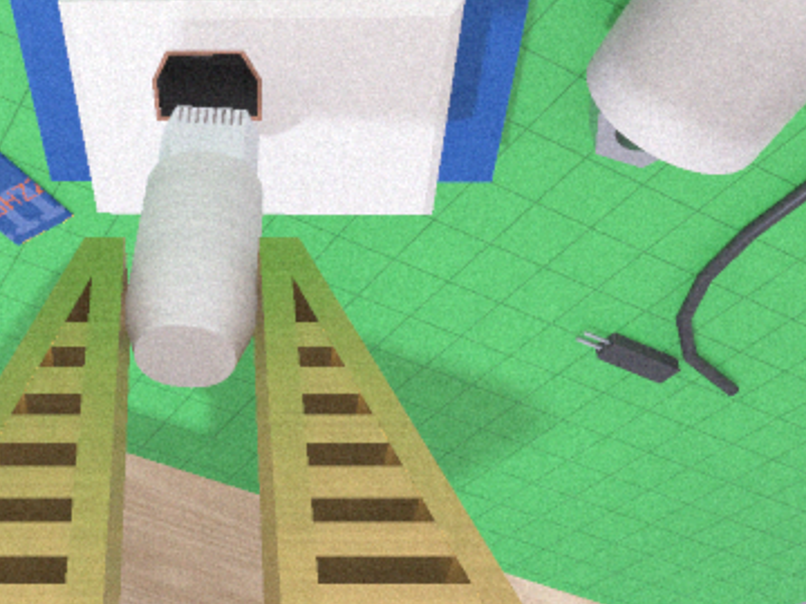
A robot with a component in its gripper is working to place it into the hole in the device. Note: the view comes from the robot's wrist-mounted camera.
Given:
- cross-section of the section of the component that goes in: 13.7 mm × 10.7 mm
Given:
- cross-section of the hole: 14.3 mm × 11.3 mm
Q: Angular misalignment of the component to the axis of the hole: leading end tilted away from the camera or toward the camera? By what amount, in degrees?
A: Away, 5.8°
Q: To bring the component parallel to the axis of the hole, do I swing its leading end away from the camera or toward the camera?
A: Toward
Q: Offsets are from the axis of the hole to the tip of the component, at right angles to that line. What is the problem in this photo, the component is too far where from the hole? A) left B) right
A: B
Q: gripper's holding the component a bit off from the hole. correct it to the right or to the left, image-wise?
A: to the left
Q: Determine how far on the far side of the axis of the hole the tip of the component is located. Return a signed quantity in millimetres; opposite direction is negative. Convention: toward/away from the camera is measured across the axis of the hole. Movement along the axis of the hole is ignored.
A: +4.3
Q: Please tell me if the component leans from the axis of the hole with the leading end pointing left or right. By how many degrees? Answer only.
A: Right, 1.1°
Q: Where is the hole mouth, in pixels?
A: (206, 86)
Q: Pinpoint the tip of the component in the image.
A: (210, 138)
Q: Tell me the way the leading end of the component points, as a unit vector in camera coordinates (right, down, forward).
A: [0.08, -0.72, 0.69]
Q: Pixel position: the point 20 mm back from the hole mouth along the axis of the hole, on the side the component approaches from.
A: (197, 185)
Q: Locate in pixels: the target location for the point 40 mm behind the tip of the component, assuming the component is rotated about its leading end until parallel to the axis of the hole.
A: (190, 365)
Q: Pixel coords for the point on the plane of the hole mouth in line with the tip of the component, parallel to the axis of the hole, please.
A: (213, 110)
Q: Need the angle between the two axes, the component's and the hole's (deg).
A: 5.8°
